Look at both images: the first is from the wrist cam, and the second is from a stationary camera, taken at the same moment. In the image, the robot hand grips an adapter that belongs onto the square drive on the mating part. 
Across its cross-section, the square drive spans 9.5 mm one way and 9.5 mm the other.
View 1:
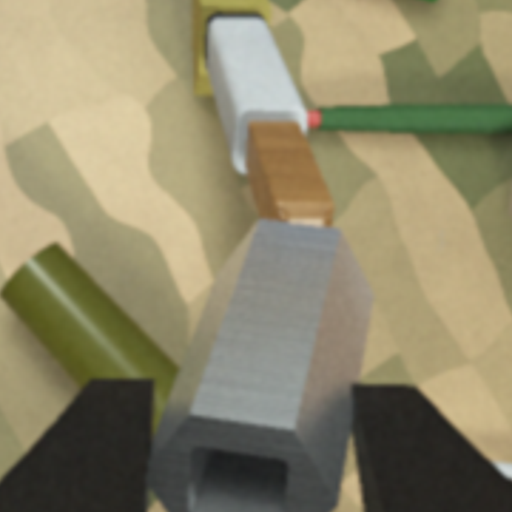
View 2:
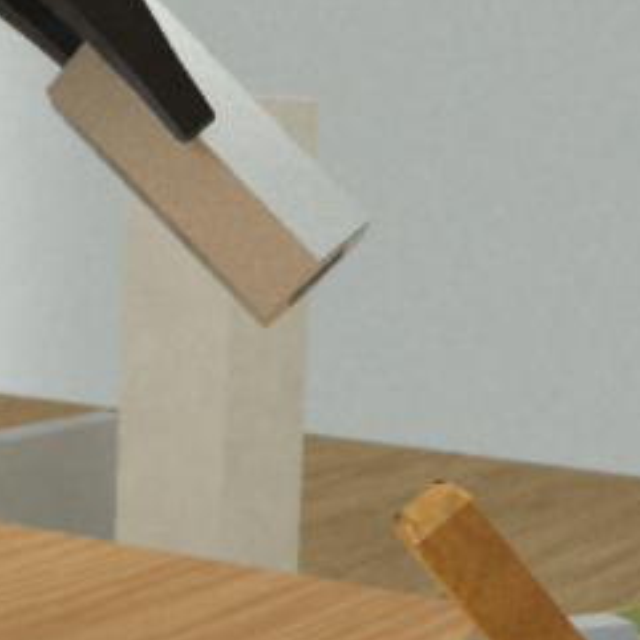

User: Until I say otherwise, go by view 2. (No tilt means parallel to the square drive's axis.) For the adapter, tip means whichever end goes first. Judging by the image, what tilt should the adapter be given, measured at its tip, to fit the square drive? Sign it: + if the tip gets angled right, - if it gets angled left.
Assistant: -5°
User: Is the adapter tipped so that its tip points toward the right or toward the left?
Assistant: Its tip points toward the right.
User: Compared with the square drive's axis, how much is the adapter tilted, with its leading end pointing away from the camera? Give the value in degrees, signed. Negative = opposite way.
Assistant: -17
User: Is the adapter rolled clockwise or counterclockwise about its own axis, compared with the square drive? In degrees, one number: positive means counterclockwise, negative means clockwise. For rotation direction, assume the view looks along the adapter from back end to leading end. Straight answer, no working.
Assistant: 1
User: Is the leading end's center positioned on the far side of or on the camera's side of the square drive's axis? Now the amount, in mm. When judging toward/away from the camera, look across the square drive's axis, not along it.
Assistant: 8.0 mm to the far side
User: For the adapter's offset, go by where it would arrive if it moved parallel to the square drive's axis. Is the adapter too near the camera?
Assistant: No
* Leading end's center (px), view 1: [295, 283]
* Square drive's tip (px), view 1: [304, 234]
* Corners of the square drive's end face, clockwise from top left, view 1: [281, 212], [331, 212], [325, 256], [277, 256]
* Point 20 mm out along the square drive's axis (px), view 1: [327, 300]
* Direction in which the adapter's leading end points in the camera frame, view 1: [0.22, -0.61, 0.76]
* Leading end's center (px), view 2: [317, 276]
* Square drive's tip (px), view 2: [423, 502]
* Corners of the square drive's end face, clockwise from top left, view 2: [391, 516], [437, 476], [455, 488], [408, 528]
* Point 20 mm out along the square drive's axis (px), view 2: [326, 383]
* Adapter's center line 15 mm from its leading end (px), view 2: [235, 191]
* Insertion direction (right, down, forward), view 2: [0.62, 0.75, 0.23]
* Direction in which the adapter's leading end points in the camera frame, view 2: [0.69, 0.72, -0.07]
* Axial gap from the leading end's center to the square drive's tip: 29.6 mm
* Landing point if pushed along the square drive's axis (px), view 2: [456, 450]
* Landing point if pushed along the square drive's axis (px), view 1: [263, 185]
